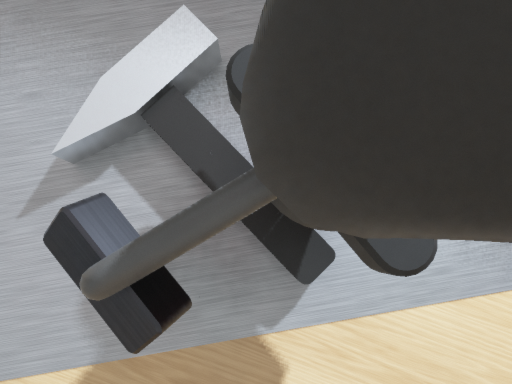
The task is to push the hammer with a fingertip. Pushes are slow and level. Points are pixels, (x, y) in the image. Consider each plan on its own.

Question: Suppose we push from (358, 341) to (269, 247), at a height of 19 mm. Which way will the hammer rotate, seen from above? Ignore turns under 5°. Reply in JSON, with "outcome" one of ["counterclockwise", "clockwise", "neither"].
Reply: {"outcome": "neither"}

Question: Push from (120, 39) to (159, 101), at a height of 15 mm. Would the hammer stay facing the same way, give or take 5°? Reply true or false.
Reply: true

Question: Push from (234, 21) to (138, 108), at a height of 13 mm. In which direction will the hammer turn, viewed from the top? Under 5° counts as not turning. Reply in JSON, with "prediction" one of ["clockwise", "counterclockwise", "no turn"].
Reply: {"prediction": "no turn"}

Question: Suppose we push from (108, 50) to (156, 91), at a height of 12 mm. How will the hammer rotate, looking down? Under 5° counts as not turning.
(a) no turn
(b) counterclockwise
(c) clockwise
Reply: a

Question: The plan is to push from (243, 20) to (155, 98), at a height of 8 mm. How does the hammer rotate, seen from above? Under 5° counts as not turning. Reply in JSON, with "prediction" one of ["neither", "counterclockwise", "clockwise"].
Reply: {"prediction": "neither"}

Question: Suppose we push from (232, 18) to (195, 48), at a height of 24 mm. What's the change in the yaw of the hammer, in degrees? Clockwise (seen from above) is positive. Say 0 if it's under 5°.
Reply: 0
